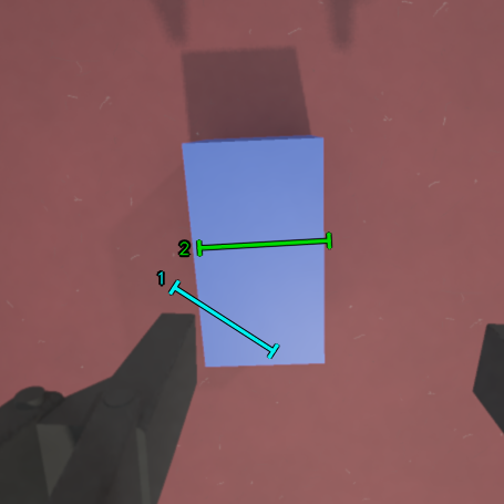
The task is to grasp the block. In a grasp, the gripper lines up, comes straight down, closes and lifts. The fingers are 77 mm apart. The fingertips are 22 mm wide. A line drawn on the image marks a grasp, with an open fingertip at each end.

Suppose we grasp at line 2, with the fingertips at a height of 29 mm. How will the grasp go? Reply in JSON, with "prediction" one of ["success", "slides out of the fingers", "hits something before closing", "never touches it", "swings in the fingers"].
{"prediction": "success"}
